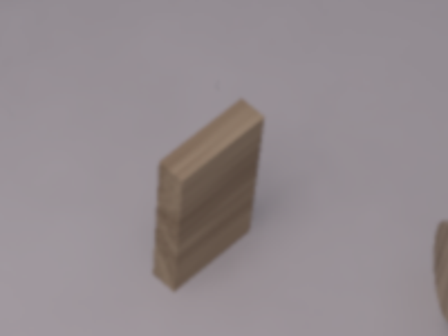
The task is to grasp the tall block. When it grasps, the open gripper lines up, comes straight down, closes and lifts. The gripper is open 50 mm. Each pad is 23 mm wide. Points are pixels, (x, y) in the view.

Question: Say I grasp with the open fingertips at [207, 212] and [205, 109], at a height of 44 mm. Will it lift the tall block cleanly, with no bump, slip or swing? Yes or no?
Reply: No
